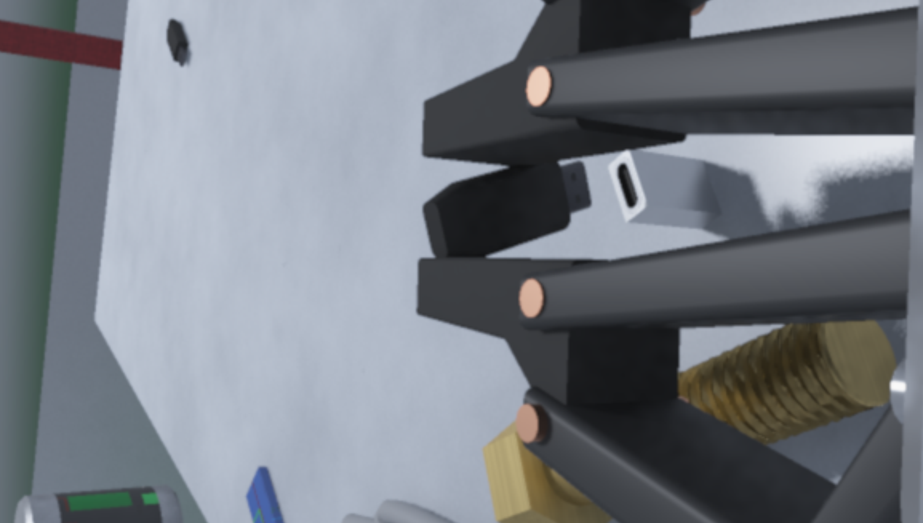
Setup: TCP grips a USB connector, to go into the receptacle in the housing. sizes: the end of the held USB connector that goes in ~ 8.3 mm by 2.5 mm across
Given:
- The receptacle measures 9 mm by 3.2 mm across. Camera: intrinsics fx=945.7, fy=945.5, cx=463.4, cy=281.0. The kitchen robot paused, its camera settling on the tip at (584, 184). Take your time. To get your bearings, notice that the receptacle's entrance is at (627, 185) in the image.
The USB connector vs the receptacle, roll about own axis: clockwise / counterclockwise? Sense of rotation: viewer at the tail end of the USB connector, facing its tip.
clockwise

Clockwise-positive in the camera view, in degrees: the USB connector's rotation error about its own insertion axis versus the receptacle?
28°

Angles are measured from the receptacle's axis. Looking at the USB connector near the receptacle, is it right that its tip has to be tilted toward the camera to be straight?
Yes

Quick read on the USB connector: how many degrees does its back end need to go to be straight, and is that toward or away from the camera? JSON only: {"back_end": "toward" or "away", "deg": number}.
{"back_end": "away", "deg": 7}

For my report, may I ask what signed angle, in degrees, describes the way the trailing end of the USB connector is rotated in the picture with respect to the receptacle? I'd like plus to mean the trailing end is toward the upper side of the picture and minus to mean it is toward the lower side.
-17°

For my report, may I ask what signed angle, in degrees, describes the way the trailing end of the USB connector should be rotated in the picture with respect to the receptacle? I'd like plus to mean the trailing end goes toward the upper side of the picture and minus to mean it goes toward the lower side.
+17°

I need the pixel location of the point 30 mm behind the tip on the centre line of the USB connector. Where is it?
(445, 226)

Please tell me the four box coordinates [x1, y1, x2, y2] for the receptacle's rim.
[616, 162, 637, 208]

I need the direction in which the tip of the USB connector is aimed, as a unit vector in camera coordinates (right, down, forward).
[0.77, -0.28, 0.58]

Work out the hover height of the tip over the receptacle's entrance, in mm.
9 mm

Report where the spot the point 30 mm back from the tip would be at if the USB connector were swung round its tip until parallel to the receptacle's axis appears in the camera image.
(431, 165)

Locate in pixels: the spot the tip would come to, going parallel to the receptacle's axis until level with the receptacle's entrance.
(626, 189)
